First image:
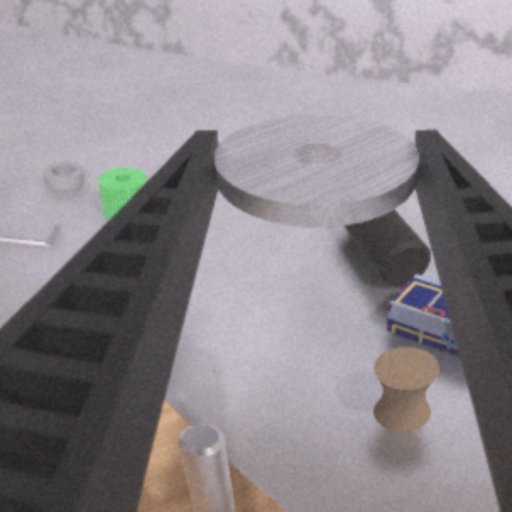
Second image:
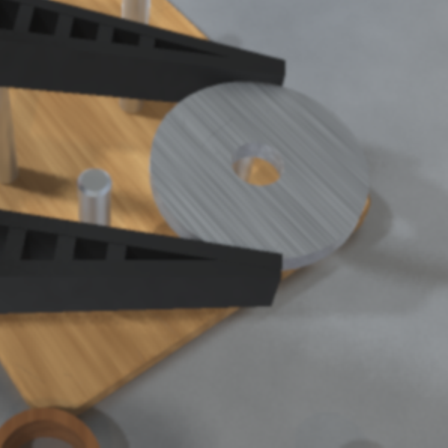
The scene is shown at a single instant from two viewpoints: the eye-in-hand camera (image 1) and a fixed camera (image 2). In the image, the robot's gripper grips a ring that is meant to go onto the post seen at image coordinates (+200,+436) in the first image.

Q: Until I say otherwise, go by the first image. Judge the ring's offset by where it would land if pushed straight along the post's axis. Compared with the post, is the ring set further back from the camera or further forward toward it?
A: Further back
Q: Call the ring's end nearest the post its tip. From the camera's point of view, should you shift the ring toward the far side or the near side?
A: The near side
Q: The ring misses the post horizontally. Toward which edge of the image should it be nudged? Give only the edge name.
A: left
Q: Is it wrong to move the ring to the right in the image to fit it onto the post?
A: Yes
